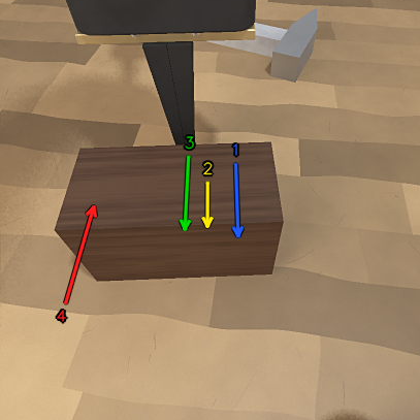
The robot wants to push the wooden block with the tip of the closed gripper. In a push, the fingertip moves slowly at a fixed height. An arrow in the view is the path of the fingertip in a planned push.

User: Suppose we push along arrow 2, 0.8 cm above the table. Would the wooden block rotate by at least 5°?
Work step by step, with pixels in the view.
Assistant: The push goes from [207, 182] to [207, 226].
In the view, it goes mostly down.
The center of mass is at [180, 214]. Projected to the push's height, it's at [185, 234].
The push's line passes right of the center of mass.
Pushing down, right of the center of mass, turns it clockwise.
Answer: Yes.
